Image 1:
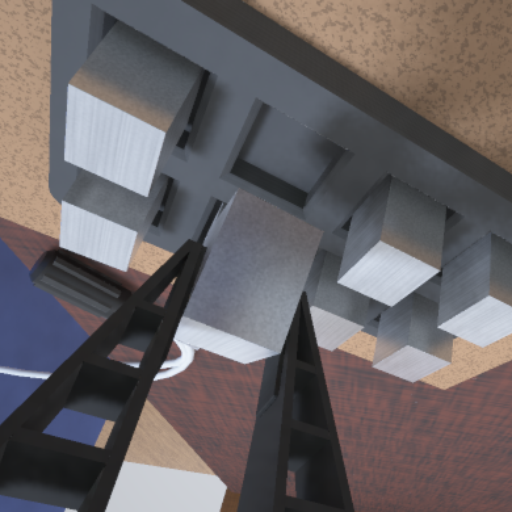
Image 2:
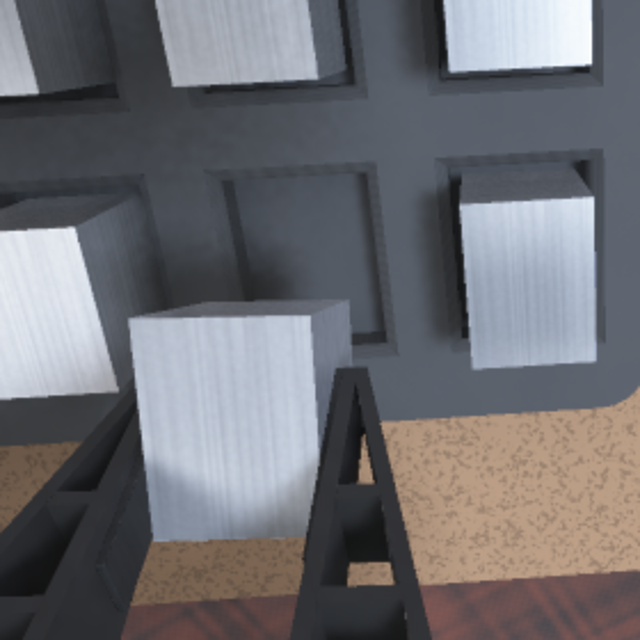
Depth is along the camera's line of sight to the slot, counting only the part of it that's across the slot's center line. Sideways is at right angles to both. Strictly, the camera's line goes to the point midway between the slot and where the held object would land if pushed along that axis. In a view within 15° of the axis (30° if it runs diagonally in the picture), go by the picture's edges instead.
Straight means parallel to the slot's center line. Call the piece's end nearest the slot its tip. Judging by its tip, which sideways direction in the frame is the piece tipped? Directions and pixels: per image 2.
Right

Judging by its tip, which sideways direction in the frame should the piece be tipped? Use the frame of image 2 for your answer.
Left

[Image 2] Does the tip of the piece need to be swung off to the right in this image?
No.

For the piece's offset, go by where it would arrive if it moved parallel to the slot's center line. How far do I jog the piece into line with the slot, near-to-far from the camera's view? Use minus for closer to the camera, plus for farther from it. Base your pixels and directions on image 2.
-8 mm

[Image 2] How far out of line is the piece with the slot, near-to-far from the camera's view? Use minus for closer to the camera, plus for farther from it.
+8 mm

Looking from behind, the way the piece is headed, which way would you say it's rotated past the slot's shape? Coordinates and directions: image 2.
Clockwise.

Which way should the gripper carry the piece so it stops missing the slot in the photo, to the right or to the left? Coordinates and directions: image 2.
It should carry it to the left.

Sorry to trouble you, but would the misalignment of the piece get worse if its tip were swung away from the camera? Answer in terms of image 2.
Yes
